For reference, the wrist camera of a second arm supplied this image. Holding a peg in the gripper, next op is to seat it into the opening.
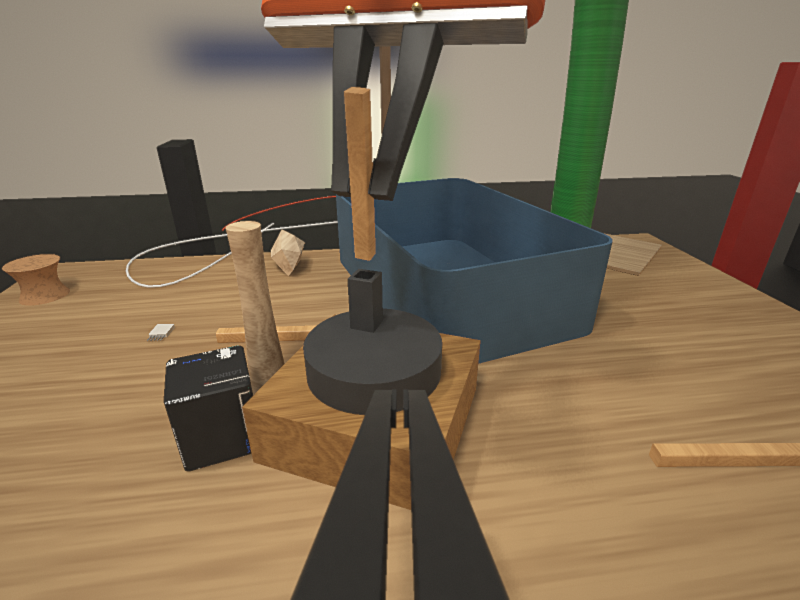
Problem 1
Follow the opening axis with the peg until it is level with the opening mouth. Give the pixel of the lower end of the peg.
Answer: (366, 273)
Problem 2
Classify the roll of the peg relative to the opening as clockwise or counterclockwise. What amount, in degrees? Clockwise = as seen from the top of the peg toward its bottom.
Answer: Unclear from this view: somewhere between 11.0 degrees clockwise and 17.0 degrees counterclockwise. I'd look again from closer, or from another side.
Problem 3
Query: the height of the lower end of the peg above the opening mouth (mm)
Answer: 11 mm
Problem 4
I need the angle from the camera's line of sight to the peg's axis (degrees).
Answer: 57.1 degrees
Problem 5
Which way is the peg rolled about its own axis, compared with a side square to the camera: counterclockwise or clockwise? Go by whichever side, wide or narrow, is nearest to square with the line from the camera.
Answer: clockwise
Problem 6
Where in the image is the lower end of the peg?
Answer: (365, 254)
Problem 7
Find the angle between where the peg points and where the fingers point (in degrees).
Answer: 40.4 degrees
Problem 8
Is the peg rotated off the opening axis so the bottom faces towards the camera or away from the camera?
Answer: away
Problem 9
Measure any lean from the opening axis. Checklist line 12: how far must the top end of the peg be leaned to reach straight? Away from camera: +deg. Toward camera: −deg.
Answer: 11.6°
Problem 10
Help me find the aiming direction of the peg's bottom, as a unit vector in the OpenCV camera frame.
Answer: [-0.01, 0.78, 0.63]
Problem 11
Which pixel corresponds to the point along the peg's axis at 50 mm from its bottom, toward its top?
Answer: (361, 165)
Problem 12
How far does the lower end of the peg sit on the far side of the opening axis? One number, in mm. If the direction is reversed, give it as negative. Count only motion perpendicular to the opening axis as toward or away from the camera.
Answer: 2
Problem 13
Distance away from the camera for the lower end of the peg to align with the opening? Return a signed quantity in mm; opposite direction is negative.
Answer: -2
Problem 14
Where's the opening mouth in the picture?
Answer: (364, 274)
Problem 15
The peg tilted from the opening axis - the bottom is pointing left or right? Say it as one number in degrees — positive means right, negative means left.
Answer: 0.5
